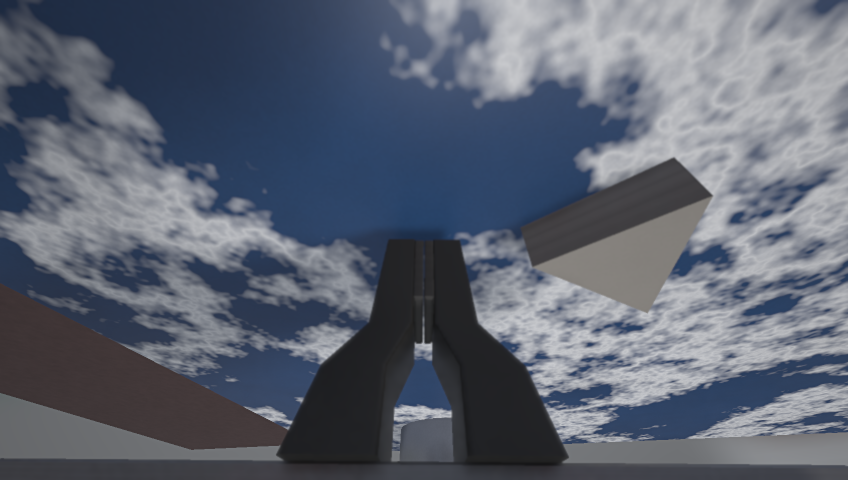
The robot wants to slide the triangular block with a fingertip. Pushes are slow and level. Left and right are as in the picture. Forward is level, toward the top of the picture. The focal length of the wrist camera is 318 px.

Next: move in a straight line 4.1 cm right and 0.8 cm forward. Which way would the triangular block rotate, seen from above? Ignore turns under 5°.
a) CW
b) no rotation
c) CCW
a

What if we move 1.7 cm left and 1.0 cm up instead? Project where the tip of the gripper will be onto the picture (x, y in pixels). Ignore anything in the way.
(356, 296)
